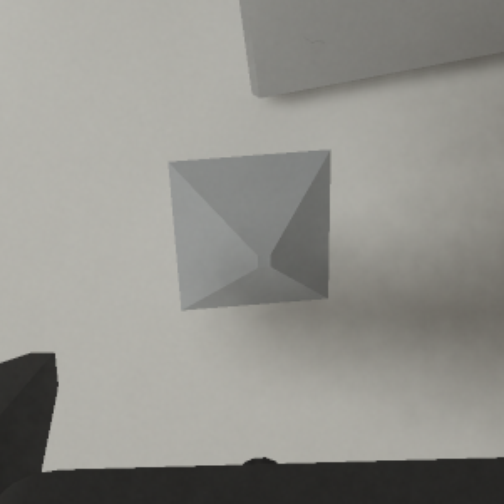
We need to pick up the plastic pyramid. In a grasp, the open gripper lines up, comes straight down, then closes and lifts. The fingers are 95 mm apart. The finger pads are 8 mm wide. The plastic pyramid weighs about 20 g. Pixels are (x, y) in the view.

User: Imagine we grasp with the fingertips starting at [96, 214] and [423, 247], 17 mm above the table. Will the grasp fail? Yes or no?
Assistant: Yes
